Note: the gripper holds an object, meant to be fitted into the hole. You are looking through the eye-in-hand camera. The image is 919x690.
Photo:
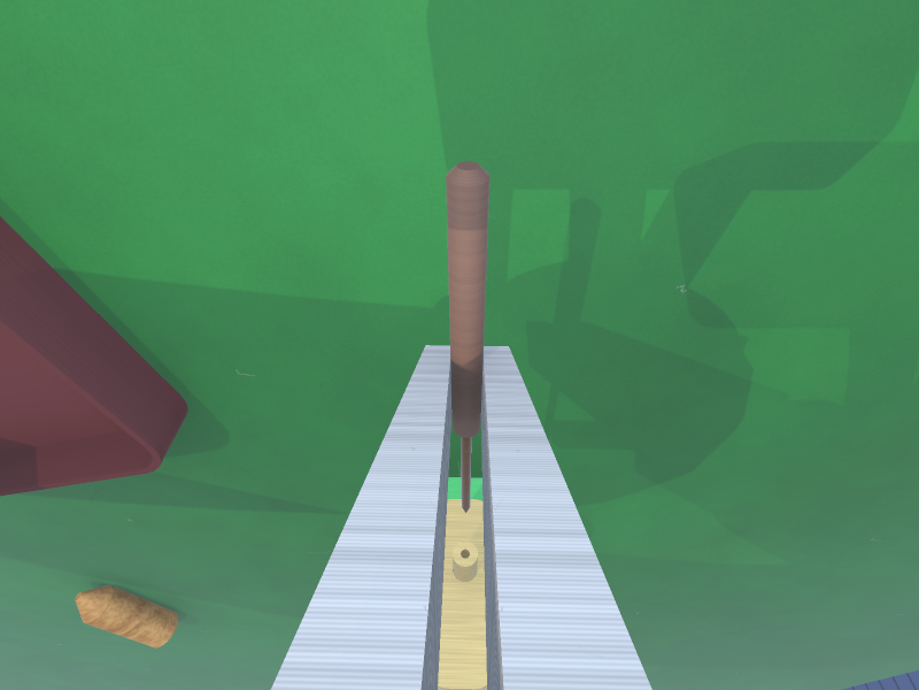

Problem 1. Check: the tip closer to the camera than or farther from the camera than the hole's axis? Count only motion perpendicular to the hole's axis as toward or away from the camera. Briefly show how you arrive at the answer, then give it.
Tip at x=465, y=512, hole at x=465, y=553
Gap along the axis ≈ 20.8 mm
Pushed straight in, it lands at x=465, y=545
Its miss has a component of 8.4 px farther from the camera
Scale that way ≈ 3.21 px/mm
Offset = 8.4 / 3.21 = 2.6 mm
So: farther

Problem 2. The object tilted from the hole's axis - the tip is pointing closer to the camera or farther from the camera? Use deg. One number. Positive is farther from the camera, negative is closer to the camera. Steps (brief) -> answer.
If it were straight, the object would be seen about 28° from end-on
It's seen about 29° from end-on
Its rear end leans 29 - 28 = 1° farther from the camera, so its tip points closer to the camera
So: -1

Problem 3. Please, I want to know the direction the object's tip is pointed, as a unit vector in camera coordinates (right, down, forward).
[0.01, 0.73, 0.68]

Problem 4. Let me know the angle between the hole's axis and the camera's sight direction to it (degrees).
24

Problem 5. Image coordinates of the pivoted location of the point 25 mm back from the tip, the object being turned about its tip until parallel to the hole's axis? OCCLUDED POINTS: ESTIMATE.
x=466, y=462
